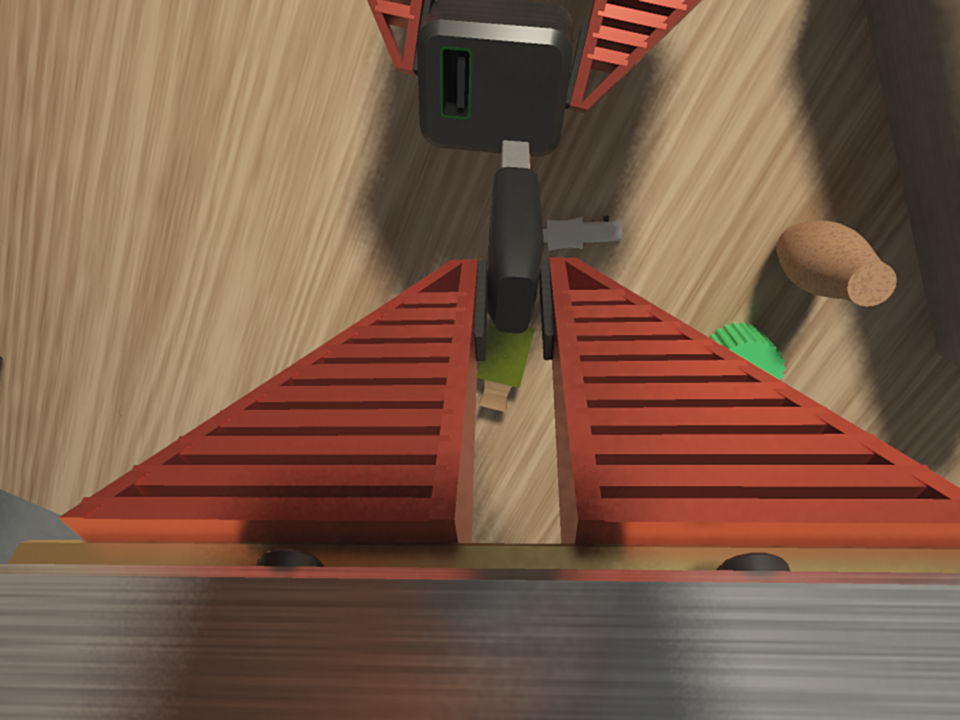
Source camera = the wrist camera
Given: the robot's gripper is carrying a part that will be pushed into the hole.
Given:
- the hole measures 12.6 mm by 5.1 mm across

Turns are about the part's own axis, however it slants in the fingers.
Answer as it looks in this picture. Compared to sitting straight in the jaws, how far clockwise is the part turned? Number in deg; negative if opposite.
6
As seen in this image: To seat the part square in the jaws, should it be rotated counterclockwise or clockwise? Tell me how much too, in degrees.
Counterclockwise, 6 degrees
